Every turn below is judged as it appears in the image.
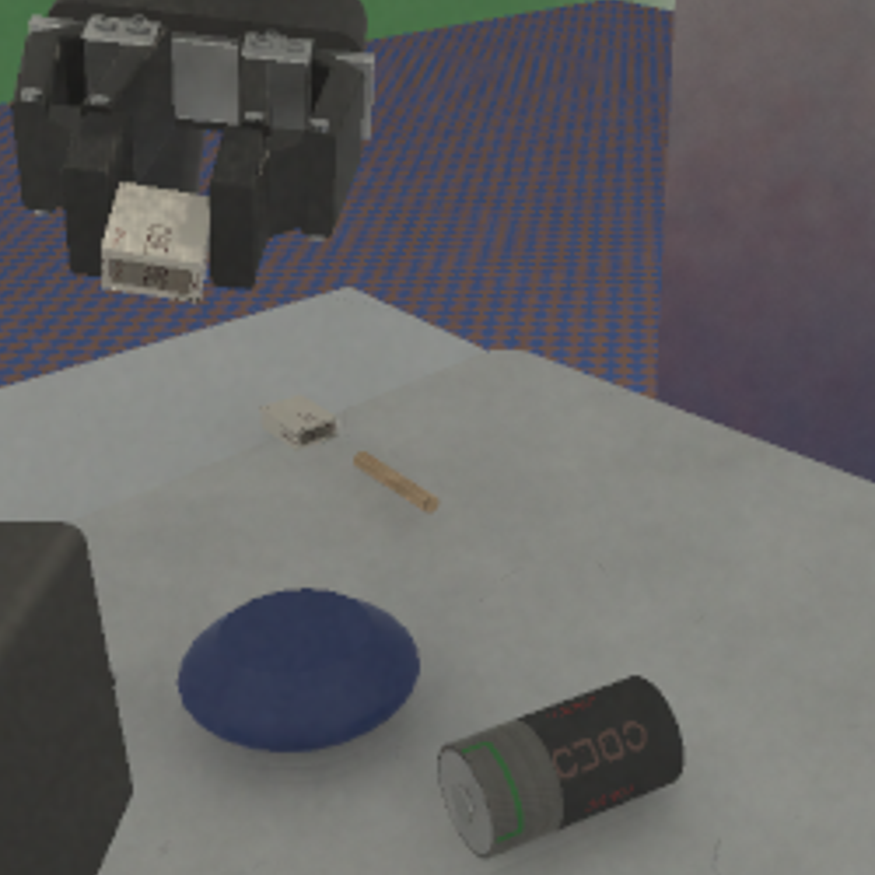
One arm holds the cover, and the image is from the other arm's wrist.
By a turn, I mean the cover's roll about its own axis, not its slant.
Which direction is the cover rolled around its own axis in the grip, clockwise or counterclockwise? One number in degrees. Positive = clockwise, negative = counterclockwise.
5

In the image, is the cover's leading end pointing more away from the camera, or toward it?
toward

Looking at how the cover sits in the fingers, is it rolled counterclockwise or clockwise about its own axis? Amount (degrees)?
5° clockwise
